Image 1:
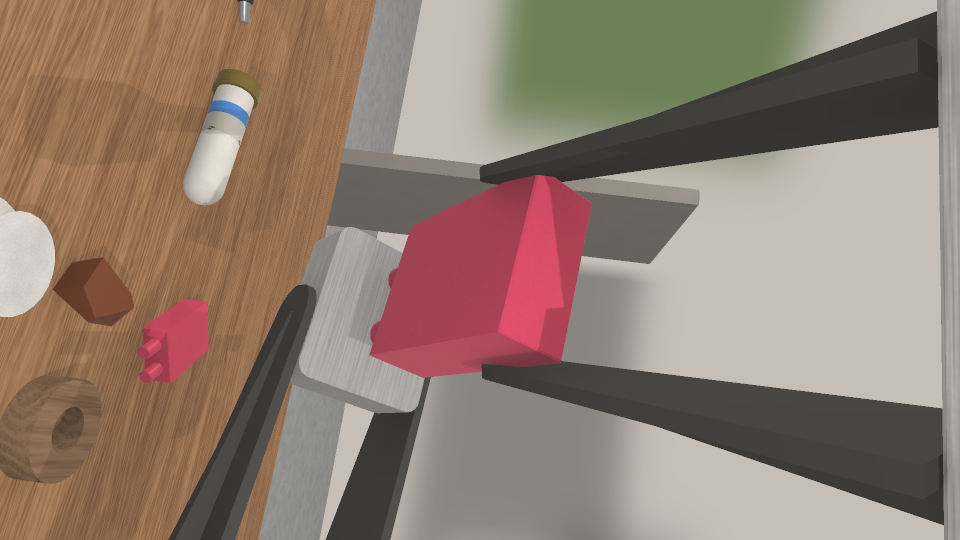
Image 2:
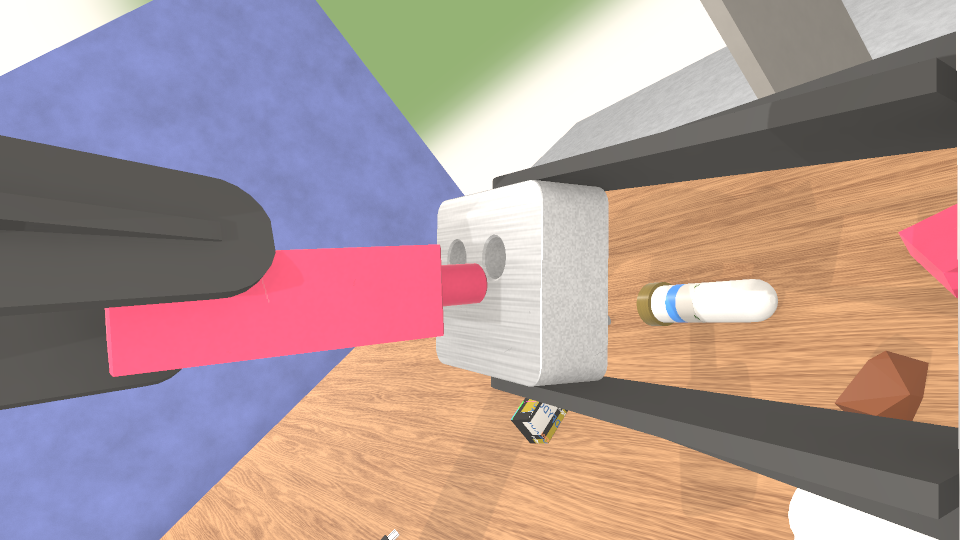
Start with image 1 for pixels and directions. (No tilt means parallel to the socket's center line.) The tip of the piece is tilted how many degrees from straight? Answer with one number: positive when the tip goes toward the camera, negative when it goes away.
-4°
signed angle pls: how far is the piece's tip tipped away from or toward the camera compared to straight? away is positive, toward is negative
+4°
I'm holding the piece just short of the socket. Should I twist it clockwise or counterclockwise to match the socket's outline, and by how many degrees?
Counterclockwise, 2 degrees.
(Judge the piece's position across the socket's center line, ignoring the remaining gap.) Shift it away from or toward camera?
Away
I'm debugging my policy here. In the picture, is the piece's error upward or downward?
Upward
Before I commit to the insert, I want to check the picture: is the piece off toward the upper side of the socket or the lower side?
It's off toward the upper side in the picture.
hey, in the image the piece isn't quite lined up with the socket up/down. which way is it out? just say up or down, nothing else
up
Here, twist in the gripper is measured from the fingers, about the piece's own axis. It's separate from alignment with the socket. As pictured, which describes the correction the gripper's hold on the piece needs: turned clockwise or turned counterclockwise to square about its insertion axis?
It needs to be turned counterclockwise.
